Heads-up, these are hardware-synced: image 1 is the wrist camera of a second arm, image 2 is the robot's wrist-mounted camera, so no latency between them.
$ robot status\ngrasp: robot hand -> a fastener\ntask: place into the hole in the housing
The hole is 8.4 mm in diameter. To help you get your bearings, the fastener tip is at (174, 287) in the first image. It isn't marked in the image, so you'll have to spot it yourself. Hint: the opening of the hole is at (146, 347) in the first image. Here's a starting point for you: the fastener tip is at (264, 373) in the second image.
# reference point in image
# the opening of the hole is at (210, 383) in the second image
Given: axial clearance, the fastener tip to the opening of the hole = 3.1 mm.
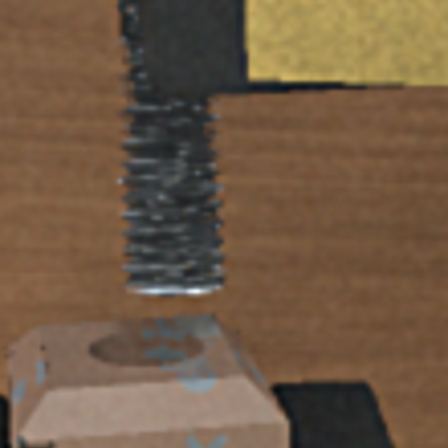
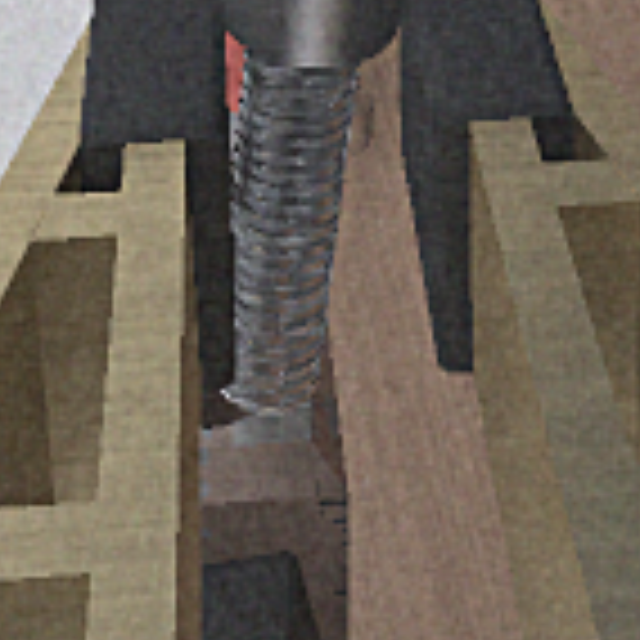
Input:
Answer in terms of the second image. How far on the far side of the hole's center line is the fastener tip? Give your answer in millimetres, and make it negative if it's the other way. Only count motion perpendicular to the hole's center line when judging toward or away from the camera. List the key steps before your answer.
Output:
The second image: tip at (264, 373), hole at (210, 383)
The first image: tip at (174, 287), hole at (146, 347)
Let g be the gap along the axis, d the offset away from the second image's camera, and s the offset to the right in the second image
s ≈ 4.0 mm
In the second image it looks 0.4 mm out along the axis: 0.73 g + 0.69 d - 0.01 s = 0.4
In the first image it looks 2.3 mm across the axis (right is positive): -1.0 d - 0.09 s = 2.3
Solving: g = 3.1 mm, d = -2.7 mm
Answer: -2.7
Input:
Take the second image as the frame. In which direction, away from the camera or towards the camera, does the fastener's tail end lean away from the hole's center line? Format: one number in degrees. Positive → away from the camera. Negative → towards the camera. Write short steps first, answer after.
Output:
If it were straight, the fastener would be seen about 47° from end-on
It's seen about 47° from end-on
Its tail end leans 47 - 47 = 0°
Answer: 0
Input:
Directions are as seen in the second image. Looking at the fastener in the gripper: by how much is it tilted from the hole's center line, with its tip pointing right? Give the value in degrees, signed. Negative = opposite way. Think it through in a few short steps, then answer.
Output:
Tip at (264, 373)
20 mm back along its center line: (292, 136)
If it were straight, that would be at (259, 134)
The difference has a component of 32.5 px right
At about 14.48 px/mm, that's 32.5 / 14.48 = 2.2 mm
Its tail end leans asin(2.2 / 20) = 6° that way, so its tip points left
Answer: -6
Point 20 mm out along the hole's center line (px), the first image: (136, 69)
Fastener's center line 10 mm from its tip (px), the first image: (170, 151)
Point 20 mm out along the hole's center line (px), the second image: (203, 150)
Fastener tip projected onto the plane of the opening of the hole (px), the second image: (265, 408)
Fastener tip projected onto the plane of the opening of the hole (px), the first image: (176, 328)
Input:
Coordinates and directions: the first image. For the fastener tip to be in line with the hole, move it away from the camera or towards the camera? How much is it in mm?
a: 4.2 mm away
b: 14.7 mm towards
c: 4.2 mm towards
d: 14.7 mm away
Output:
c
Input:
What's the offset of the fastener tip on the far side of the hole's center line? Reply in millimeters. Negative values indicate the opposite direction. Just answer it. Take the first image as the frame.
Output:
+4.2
